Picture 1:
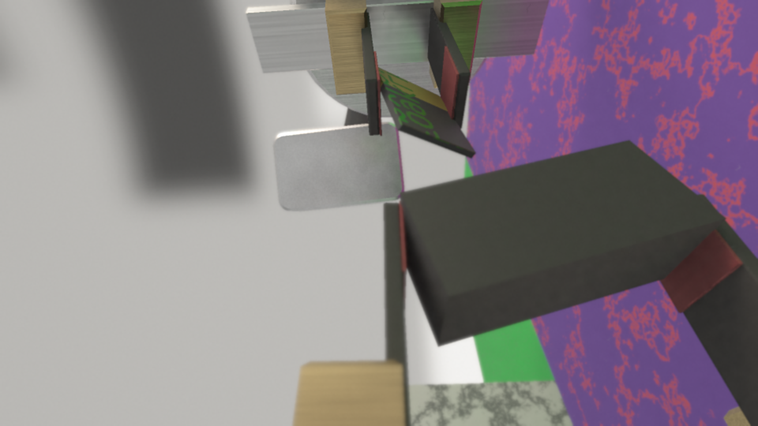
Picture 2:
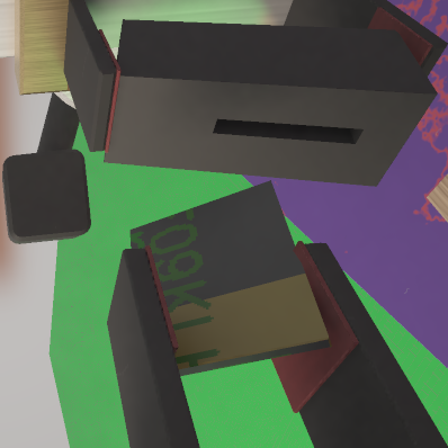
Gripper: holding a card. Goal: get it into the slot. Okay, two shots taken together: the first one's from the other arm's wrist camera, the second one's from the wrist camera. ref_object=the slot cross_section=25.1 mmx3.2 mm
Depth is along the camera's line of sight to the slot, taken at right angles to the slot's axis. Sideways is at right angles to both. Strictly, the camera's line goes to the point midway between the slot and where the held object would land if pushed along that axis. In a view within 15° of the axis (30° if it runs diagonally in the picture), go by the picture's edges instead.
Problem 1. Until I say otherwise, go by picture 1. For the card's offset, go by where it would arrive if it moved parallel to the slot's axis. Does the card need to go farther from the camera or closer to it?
Farther from the camera, by 12 mm.
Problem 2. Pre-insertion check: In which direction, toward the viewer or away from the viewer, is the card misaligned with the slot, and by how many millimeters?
Toward the viewer, 12 mm
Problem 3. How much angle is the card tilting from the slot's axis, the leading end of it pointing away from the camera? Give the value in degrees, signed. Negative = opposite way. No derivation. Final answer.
-4
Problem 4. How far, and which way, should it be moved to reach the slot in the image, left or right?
10 mm right
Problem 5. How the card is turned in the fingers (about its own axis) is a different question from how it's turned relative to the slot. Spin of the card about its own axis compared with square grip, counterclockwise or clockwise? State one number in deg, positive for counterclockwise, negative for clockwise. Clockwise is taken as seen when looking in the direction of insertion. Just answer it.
32
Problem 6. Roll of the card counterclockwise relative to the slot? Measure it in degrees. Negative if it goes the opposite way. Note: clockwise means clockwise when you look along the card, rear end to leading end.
32
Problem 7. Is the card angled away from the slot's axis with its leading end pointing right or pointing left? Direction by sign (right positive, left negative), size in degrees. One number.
-2
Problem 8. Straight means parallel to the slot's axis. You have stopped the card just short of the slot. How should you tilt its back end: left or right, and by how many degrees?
Left, 2°
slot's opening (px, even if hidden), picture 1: (532, 194)
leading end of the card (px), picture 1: (439, 142)
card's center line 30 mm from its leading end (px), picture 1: (408, 87)
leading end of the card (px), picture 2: (197, 210)
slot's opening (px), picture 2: (285, 131)
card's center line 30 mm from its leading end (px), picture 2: (226, 351)
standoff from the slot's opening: 20 mm
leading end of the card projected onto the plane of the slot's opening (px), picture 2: (193, 144)
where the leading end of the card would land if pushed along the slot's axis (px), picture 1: (473, 195)
